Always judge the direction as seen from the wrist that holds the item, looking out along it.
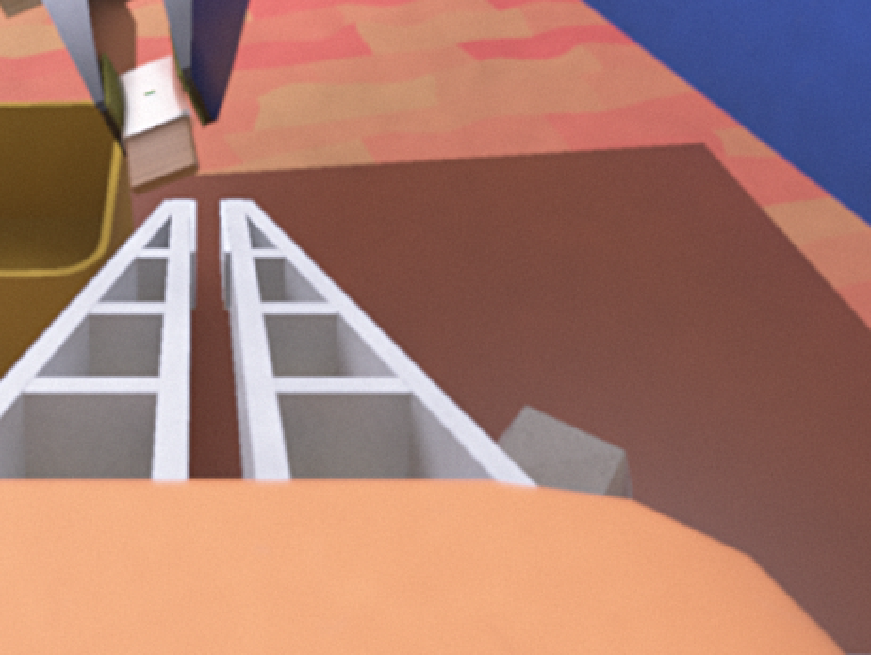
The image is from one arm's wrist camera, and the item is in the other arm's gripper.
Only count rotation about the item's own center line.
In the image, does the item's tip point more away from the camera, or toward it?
Toward
